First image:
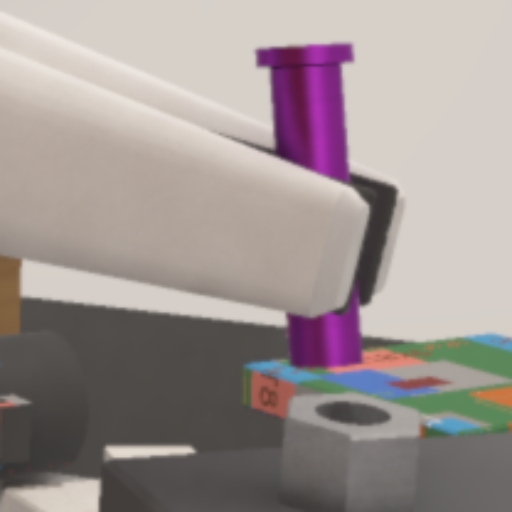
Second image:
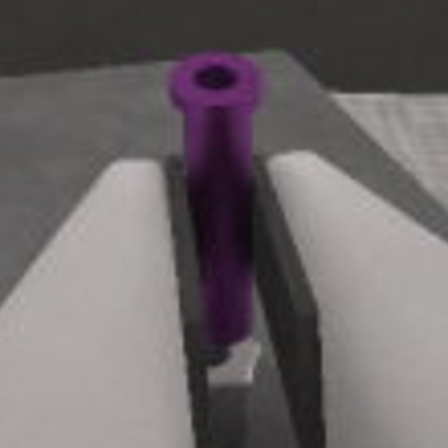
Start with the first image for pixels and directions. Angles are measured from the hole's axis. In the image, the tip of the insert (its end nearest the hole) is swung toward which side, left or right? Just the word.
right
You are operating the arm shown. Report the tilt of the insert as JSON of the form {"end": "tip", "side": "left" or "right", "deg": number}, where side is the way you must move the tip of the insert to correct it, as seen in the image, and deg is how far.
{"end": "tip", "side": "left", "deg": 8}
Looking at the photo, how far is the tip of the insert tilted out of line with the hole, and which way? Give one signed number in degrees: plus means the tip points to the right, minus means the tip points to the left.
8°
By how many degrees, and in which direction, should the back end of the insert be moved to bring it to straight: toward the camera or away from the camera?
10°, toward the camera
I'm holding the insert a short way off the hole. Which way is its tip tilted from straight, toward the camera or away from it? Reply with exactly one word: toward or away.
toward
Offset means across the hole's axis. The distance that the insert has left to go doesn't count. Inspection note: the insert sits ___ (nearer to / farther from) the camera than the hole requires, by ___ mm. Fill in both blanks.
Nearer to, 1.3 mm
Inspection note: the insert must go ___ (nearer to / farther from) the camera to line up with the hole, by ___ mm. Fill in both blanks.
Farther from, 1.3 mm
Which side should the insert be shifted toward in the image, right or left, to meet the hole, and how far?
Right, 3.1 mm
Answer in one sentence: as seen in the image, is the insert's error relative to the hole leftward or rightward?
Its error is leftward.
